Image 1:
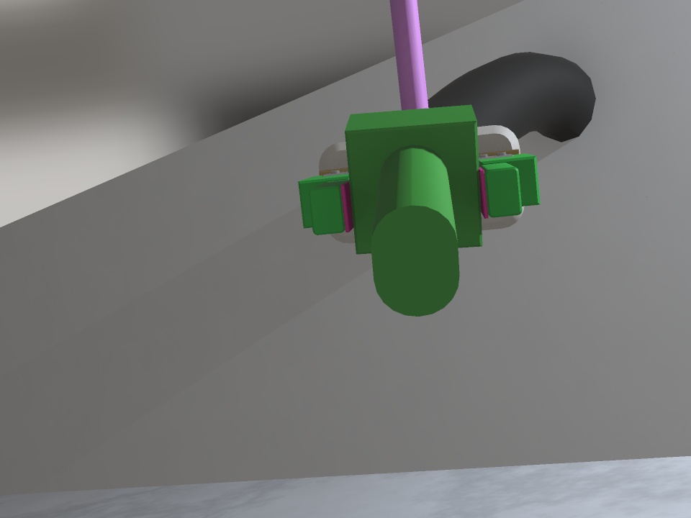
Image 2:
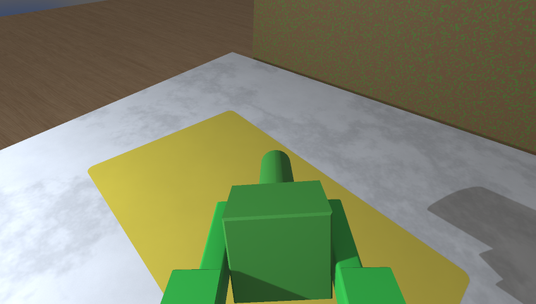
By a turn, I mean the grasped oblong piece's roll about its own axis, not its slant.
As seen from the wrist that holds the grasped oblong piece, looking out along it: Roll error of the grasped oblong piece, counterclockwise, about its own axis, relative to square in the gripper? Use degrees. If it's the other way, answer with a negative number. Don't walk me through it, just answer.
2
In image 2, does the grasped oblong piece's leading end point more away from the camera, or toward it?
Away
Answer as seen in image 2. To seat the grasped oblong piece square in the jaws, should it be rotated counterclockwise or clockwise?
Clockwise
